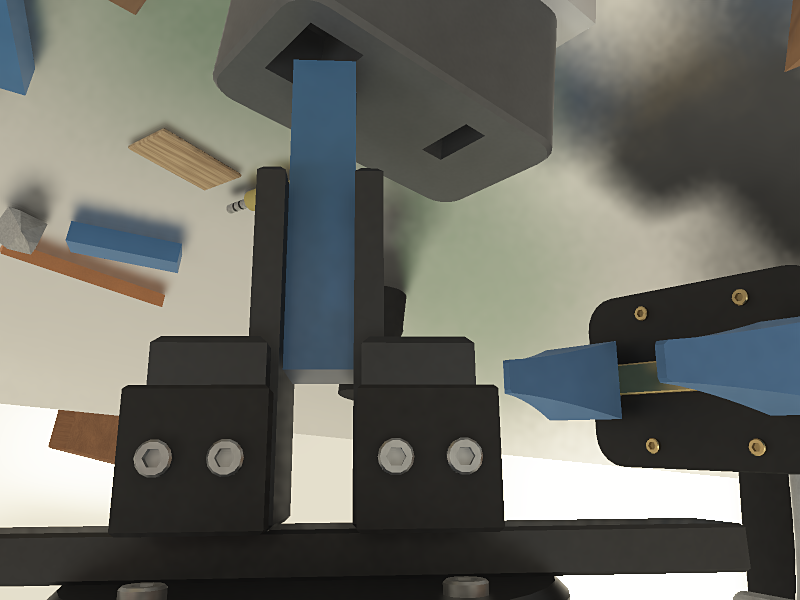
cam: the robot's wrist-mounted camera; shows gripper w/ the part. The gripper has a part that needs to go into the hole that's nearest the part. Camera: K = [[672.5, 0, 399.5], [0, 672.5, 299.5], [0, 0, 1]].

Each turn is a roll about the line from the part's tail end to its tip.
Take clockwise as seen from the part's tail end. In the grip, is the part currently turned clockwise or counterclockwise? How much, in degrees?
0 degrees
